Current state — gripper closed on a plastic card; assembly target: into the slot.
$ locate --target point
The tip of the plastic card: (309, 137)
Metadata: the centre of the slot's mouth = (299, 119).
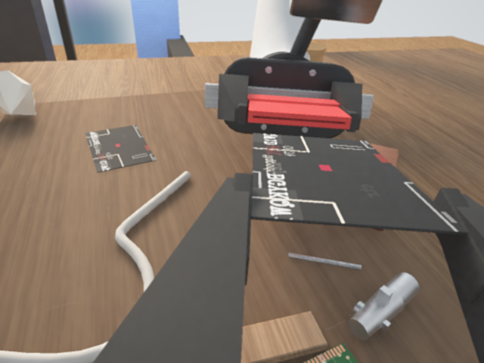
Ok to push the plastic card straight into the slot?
Yes. It's lined up and straight, so guide it straight in.
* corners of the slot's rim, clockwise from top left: (254, 115), (344, 121), (343, 124), (254, 117)
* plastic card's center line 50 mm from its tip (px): (330, 175)
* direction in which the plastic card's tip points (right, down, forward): [0.03, -0.37, 0.93]
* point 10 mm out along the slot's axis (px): (301, 123)
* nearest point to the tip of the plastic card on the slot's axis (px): (309, 137)
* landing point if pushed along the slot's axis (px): (299, 119)
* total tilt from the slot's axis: 0°
